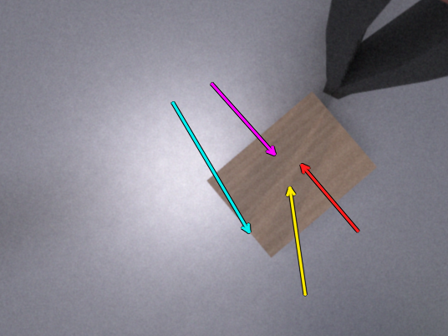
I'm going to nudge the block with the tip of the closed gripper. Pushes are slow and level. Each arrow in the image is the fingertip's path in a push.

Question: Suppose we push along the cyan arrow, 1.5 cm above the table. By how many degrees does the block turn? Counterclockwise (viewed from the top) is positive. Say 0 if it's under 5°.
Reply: 46
